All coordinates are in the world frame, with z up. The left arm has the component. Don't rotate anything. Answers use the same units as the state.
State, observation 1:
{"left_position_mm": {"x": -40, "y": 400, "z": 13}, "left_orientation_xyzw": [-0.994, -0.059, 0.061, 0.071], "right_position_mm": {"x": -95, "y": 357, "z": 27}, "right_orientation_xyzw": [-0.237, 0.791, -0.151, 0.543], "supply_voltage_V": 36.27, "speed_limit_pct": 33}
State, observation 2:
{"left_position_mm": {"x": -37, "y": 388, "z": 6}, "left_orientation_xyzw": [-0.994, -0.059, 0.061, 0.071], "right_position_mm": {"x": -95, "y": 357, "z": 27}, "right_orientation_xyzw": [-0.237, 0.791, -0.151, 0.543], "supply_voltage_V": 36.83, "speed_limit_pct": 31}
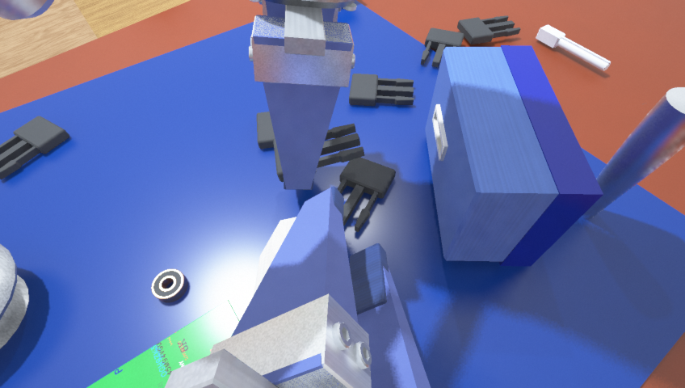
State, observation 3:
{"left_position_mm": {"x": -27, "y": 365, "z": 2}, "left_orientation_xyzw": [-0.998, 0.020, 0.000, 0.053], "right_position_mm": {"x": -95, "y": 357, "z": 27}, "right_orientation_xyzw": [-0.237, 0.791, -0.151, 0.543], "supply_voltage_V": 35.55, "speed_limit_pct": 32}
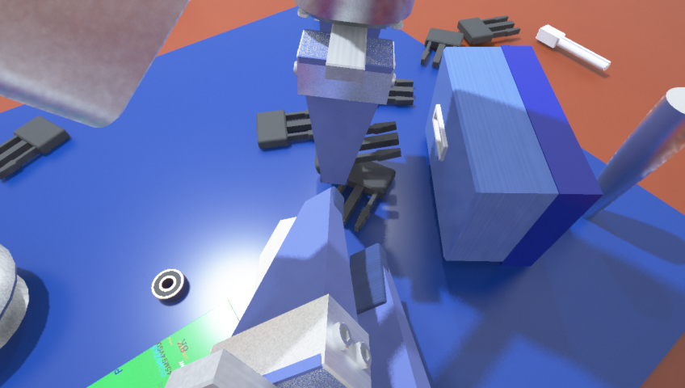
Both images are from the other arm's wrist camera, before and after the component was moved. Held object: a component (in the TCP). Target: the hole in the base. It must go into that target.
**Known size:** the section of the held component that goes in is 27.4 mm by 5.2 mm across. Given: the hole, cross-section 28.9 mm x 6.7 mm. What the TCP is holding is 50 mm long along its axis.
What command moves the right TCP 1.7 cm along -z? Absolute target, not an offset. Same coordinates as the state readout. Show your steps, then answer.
Now at {"x": -95, "y": 357, "z": 27}
Move by {"x": 0, "y": 0, "z": -17}
x: -95 + 0 = -95
y: 357 + 0 = 357
z: 27 - 17 = 10
=> {"x": -95, "y": 357, "z": 10}
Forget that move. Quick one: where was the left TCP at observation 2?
{"x": -37, "y": 388, "z": 6}
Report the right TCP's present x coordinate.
-95
